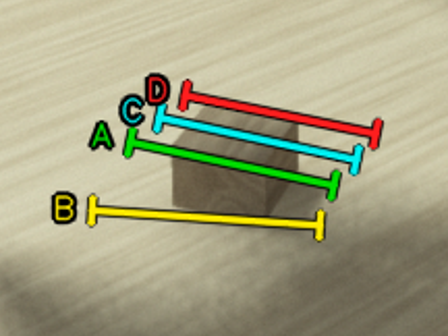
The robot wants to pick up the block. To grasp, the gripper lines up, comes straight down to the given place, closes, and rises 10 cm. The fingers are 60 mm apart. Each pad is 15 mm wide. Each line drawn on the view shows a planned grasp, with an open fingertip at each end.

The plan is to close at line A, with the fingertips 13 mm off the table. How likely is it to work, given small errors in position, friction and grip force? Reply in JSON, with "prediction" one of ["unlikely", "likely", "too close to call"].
{"prediction": "likely"}
